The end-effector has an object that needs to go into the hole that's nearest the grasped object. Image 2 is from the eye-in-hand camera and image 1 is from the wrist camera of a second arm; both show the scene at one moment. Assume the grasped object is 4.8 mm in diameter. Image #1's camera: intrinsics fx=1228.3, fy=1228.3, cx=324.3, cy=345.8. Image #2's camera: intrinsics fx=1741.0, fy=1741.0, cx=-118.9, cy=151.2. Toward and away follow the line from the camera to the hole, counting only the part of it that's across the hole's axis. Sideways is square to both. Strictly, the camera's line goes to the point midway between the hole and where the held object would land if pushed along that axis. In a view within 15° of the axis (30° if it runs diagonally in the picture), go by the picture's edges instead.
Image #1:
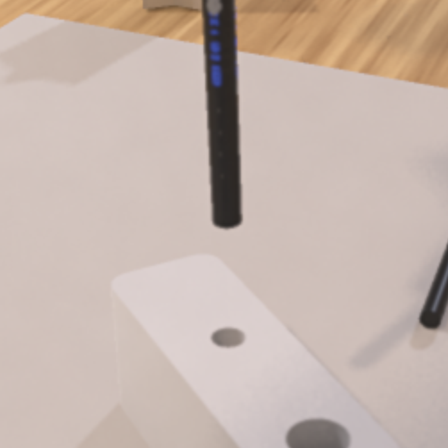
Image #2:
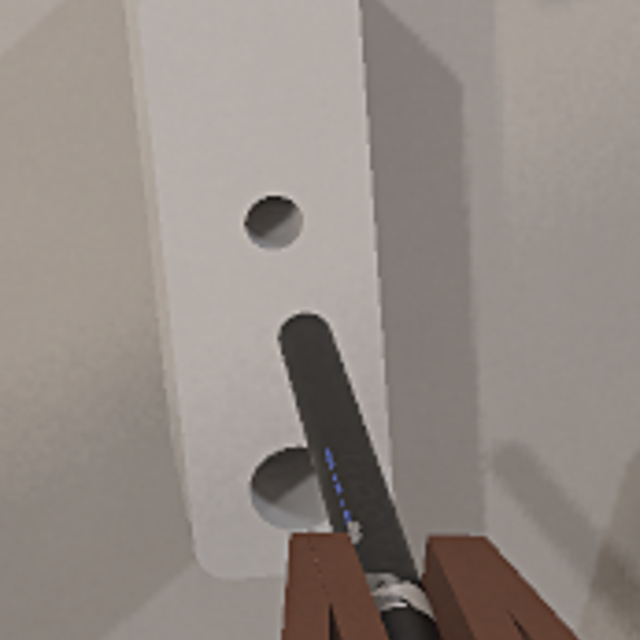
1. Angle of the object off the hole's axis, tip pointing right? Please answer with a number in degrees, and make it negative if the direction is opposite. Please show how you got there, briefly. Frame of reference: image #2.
Tip at (305, 337)
30 mm back along its center line: (360, 509)
If it were straight, that would be at (374, 498)
The difference has a component of 17.4 px left
At about 13.96 px/mm, that's 17.4 / 13.96 = 1.2 mm
Its back end leans asin(1.2 / 30) = 2° that way, so its tip points right
Answer: 2

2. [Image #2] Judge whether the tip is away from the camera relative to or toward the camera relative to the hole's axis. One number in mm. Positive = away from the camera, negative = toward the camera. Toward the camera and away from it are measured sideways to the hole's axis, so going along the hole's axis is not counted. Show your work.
Image #2: tip at (305, 337), hole at (274, 223)
Image #1: tip at (227, 220), hole at (228, 337)
Let g be the gap along the axis, d the offset away from image #2's camera, and s the offset to the right in image #2
s ≈ -1.7 mm
In image #2 it looks 10.4 mm out along the axis: 0.36 g + 0.93 d + 0.01 s = 10.4
In image #1 it looks 18.2 mm out along the axis: 0.82 g - 0.42 d + 0.4 s = 18.2
Solving: g = 24.0 mm, d = 1.9 mm
Answer: 1.9
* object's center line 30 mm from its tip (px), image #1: (220, 39)
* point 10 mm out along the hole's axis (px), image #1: (227, 287)
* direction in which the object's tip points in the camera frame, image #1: [-0.02, 0.79, 0.62]
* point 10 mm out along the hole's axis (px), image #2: (289, 256)
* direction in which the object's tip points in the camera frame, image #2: [0.10, -0.32, 0.94]
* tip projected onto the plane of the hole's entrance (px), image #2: (265, 245)
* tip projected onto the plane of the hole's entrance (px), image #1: (229, 346)
